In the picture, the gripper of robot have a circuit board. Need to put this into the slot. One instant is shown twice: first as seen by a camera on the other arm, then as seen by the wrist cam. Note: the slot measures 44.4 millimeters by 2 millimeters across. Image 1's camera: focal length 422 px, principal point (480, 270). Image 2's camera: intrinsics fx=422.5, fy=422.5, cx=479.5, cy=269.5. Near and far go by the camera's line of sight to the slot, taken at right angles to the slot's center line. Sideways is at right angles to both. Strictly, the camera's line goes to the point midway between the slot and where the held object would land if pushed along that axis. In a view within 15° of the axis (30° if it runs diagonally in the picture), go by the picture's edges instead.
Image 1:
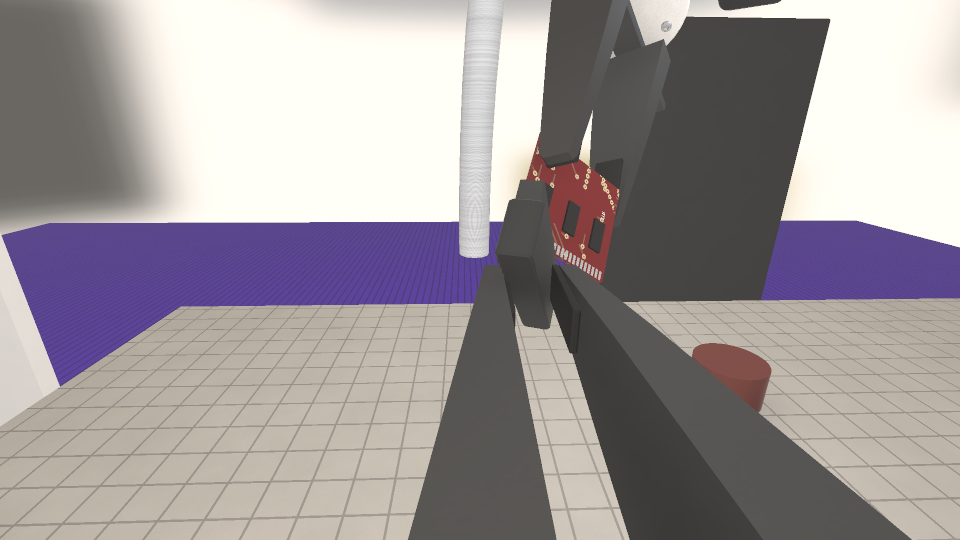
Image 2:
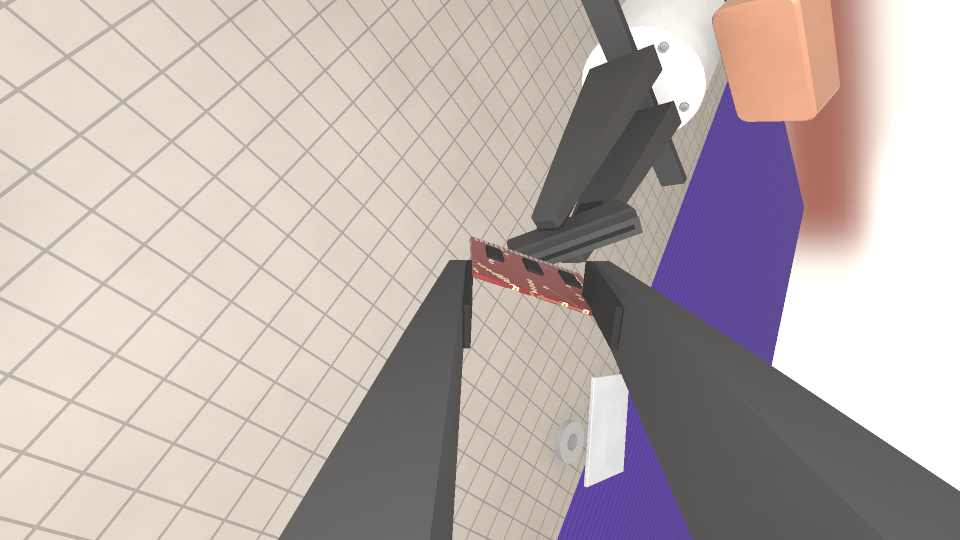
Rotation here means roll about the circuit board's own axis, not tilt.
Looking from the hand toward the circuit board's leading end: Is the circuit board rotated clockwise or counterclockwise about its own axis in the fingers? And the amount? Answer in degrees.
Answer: Clockwise, 19 degrees
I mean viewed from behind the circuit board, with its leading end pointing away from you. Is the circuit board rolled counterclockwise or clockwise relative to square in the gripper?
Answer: Clockwise
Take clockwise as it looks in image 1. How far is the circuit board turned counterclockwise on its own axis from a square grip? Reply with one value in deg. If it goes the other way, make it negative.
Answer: 19
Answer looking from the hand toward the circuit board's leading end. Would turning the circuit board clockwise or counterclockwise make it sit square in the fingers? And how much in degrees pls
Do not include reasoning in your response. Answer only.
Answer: Counterclockwise, 19 degrees
